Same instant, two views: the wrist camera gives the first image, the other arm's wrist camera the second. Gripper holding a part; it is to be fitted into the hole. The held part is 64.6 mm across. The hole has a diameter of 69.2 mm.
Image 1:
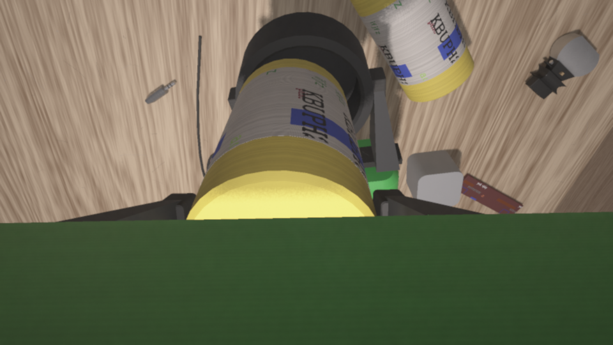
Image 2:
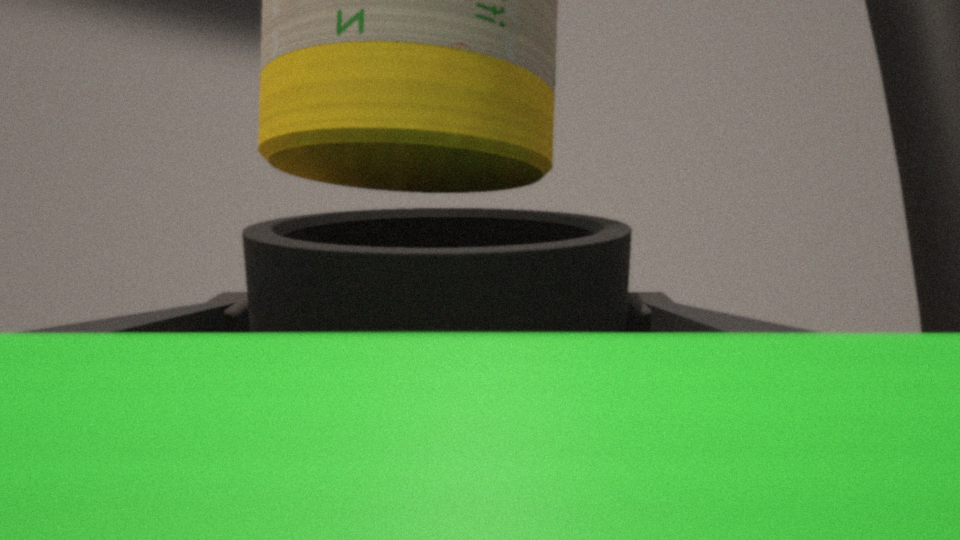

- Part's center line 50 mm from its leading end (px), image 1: (289, 157)
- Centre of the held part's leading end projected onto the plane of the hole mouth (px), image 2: (411, 222)
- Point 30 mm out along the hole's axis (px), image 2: (440, 86)
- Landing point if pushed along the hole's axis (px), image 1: (292, 102)
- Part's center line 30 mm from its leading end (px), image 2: (414, 42)
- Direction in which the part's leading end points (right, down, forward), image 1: [-0.01, -0.56, 0.83]

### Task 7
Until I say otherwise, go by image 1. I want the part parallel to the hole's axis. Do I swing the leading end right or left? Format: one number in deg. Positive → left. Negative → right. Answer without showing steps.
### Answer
0
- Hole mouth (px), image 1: (304, 102)
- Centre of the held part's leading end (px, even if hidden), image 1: (292, 113)
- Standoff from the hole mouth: 11 mm
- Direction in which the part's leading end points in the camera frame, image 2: [-0.03, 1.00, 0.00]

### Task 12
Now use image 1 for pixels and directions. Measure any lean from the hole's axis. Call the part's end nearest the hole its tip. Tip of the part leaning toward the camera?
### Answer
No

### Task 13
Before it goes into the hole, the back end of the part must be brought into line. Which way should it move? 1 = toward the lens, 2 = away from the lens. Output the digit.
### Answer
2
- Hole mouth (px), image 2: (441, 223)

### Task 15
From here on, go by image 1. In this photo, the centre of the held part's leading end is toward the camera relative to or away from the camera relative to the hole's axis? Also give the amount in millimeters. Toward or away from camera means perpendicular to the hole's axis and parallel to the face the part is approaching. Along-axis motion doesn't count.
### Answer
0 mm
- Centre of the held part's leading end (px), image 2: (410, 173)
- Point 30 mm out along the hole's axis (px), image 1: (304, 134)

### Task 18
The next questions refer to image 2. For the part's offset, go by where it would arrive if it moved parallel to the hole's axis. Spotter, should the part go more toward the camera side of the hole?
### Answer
Yes

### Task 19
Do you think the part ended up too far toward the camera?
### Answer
No
